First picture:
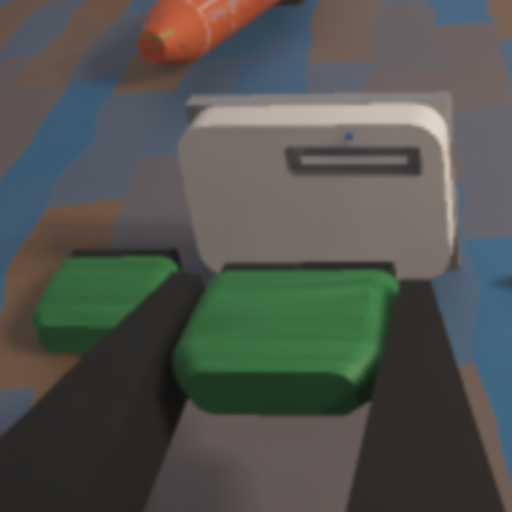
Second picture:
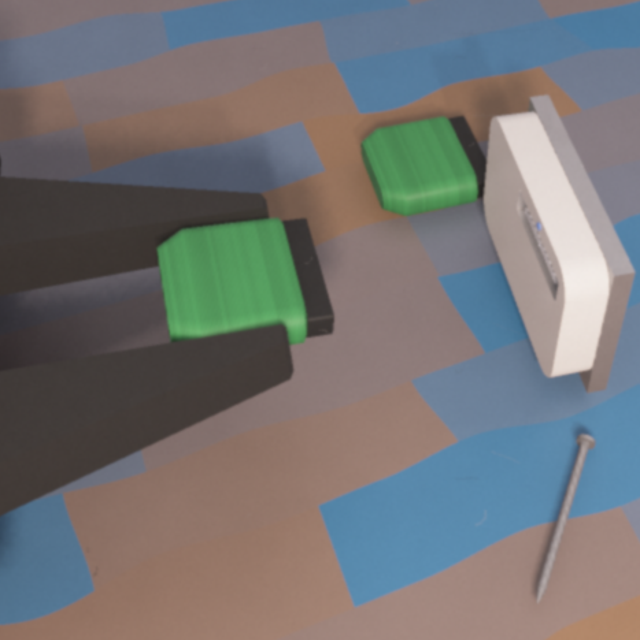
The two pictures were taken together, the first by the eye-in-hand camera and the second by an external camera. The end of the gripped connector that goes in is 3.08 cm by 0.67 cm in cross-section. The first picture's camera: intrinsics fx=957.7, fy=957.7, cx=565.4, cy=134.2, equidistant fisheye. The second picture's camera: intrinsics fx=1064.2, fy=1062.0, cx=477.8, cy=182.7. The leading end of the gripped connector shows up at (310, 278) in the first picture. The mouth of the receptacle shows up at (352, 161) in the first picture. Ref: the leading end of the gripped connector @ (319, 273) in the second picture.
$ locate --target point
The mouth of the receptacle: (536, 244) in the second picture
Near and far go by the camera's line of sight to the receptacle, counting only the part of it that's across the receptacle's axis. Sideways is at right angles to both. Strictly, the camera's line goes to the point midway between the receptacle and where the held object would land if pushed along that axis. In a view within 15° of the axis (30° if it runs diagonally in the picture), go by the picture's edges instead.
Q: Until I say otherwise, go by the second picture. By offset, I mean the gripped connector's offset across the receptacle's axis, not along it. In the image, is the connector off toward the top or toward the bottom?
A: Top

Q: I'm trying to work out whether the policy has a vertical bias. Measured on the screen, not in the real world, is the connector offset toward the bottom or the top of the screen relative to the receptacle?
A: Top

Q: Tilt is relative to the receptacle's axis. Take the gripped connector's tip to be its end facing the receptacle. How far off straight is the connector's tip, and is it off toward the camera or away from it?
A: 6°, away from the camera

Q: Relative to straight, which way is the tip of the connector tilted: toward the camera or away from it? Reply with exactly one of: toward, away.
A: away

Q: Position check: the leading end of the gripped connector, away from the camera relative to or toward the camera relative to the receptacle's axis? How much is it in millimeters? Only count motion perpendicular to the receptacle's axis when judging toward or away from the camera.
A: 6 mm toward

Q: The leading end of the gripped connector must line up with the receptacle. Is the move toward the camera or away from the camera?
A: away
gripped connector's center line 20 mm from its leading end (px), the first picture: (288, 340)
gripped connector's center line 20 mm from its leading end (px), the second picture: (230, 286)
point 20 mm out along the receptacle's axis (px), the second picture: (458, 257)
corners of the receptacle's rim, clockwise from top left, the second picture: (519, 189), (558, 282), (555, 303), (516, 209)
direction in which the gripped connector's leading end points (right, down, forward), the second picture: [0.94, -0.11, 0.32]
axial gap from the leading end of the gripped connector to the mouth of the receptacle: 54 mm
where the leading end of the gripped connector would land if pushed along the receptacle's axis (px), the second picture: (542, 236)
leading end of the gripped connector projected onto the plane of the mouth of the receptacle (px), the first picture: (361, 140)
